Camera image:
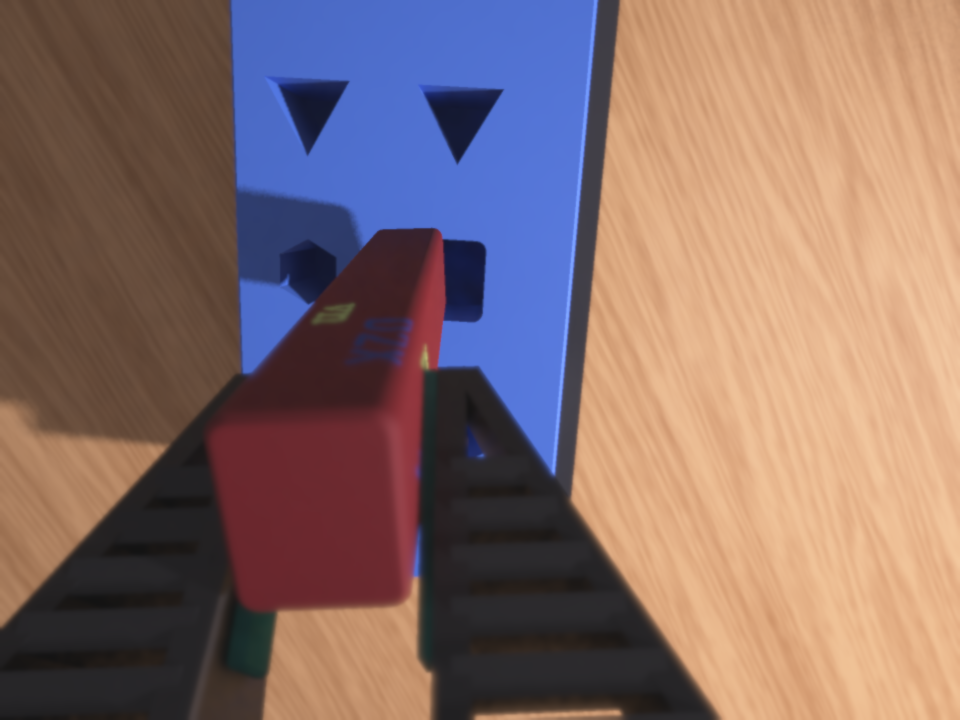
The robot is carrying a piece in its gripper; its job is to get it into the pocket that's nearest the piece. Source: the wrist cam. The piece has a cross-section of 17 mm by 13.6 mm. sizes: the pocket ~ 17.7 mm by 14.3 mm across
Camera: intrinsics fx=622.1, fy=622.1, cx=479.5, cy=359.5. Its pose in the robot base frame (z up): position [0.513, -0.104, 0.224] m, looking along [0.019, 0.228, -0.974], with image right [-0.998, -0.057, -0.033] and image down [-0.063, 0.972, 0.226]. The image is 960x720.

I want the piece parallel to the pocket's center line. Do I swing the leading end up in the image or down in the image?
Down

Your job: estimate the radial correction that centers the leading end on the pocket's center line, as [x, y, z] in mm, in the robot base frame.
[-7.8, 2.6, 0.0]

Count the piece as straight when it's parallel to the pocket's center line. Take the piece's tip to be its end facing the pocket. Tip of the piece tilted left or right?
Left

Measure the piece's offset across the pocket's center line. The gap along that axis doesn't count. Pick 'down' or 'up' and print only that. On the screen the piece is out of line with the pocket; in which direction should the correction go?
down

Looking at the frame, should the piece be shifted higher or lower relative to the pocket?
Lower

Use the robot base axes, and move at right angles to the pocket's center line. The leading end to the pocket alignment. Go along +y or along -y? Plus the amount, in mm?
+y, 2.6 mm

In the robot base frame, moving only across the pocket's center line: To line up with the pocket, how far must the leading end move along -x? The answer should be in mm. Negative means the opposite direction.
7.8

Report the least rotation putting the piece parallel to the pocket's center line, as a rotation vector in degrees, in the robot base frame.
[7, 4, 0]

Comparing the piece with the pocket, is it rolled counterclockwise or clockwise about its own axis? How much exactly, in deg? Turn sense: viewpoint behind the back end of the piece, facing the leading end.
Counterclockwise, 5 degrees

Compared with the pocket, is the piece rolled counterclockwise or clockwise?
Counterclockwise
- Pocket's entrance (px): [451, 280]
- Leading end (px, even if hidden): [410, 270]
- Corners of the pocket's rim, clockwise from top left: [420, 237], [487, 241], [482, 323], [417, 319]
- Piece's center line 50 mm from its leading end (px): [378, 352]
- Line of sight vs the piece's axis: 13 degrees
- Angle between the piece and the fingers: 36 degrees

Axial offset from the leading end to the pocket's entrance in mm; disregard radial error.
Hard to tell when looking along the axis: probably 0 to 12 mm. A side view would help.
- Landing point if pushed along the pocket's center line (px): [416, 266]
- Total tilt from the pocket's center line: 8 degrees
